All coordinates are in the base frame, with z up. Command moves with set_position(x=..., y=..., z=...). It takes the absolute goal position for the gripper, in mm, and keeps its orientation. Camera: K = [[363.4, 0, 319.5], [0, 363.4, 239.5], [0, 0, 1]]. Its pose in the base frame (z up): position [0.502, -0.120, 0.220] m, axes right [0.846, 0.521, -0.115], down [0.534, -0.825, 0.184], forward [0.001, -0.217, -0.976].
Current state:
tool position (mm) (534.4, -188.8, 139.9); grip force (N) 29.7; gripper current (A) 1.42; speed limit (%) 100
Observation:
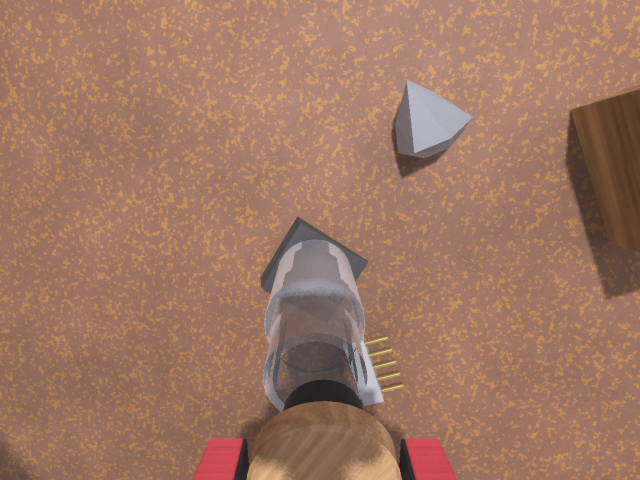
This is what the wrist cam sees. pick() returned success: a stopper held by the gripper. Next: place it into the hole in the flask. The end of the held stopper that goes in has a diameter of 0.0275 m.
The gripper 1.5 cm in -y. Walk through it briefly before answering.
Now at (534.4, -188.8, 139.9)
Move by (0.0, -15.0, 0.0)
x: 534.4 + 0.0 = 534.4
y: -188.8 - 15.0 = -203.8
z: 139.9 + 0.0 = 139.9
So: set_position(x=534.4, y=-203.8, z=139.9)
